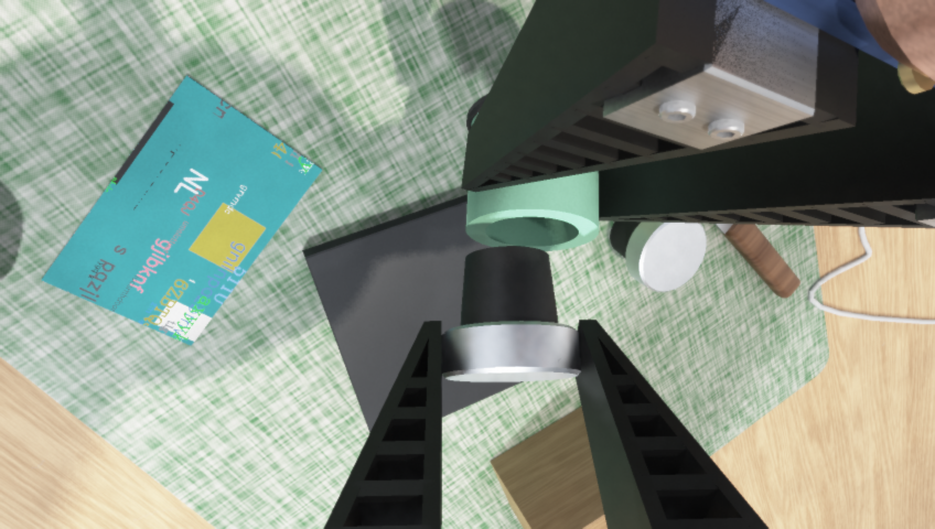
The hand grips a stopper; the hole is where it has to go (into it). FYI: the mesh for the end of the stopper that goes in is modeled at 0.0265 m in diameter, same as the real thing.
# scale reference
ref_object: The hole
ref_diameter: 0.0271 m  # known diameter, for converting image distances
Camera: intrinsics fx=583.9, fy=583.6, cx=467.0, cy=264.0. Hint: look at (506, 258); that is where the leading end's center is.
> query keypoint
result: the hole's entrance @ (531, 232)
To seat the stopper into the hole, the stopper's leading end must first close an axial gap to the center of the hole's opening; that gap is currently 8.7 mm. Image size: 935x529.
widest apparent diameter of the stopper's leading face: 84 px
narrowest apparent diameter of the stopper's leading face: 23 px
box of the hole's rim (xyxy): [485, 216, 578, 246]
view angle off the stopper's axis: 74°
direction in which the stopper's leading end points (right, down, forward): [-0.02, -0.96, 0.26]
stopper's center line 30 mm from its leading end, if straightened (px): (503, 365)
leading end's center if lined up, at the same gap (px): (530, 261)
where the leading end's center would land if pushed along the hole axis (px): (507, 229)
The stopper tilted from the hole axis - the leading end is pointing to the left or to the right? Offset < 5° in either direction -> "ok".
ok
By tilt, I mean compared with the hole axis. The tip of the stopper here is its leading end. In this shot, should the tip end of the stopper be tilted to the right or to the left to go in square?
It should be tilted to the right.
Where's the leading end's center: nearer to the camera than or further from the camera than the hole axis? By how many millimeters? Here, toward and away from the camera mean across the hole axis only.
nearer, 2.7 mm
